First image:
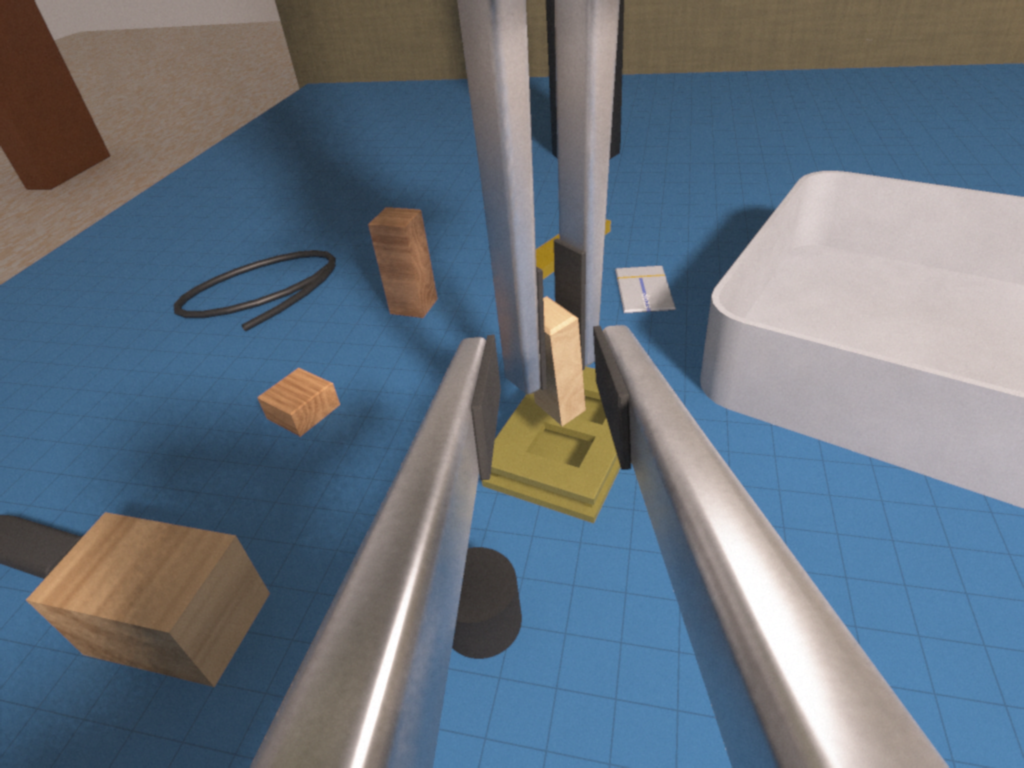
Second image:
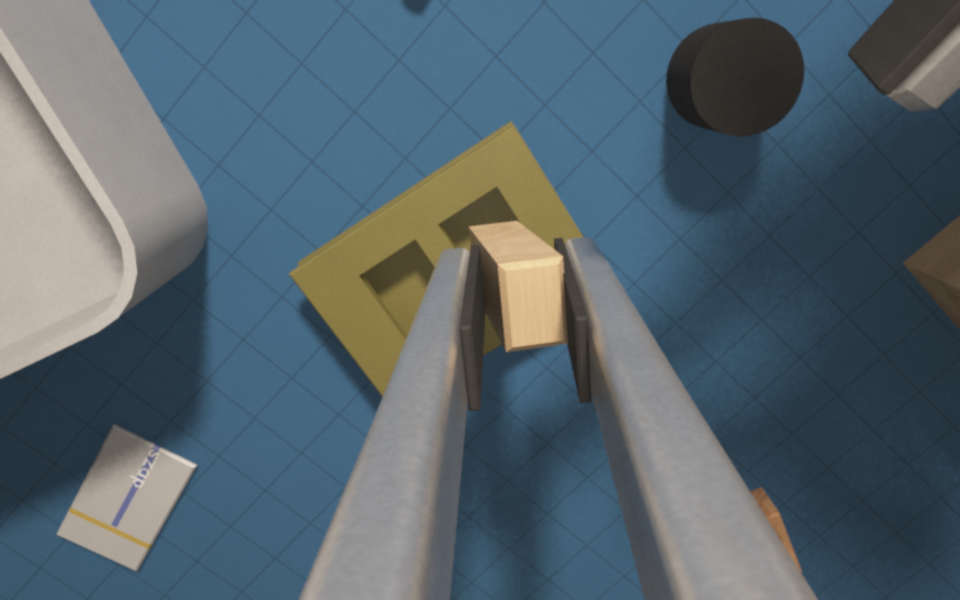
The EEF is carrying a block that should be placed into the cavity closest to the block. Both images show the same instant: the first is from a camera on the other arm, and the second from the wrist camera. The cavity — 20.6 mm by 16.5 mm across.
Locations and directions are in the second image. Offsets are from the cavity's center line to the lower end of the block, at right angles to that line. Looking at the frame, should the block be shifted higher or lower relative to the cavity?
Lower
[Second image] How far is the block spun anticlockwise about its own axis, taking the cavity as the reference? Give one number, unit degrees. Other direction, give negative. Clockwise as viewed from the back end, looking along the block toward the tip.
-28
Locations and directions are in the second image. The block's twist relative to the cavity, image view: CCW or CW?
CW
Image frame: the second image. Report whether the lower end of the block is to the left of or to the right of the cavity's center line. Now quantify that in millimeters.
right, 0.4 mm
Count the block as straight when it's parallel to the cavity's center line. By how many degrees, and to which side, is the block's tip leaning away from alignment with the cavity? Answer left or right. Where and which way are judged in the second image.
6 degrees, left
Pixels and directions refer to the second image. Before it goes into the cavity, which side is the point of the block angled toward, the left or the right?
It's angled toward the left.
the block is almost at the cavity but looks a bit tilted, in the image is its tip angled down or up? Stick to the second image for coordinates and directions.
its tip is angled down.
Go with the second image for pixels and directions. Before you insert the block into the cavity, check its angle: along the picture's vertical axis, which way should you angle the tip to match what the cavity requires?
Up
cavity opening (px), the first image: [561, 444]
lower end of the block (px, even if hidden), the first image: [560, 408]
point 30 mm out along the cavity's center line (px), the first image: [558, 380]
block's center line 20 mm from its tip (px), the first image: [555, 367]
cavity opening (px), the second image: [491, 241]
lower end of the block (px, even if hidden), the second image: [495, 256]
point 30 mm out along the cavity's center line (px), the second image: [496, 276]
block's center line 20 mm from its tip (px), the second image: [511, 275]
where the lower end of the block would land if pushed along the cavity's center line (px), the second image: [492, 236]
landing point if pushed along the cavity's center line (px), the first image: [562, 446]
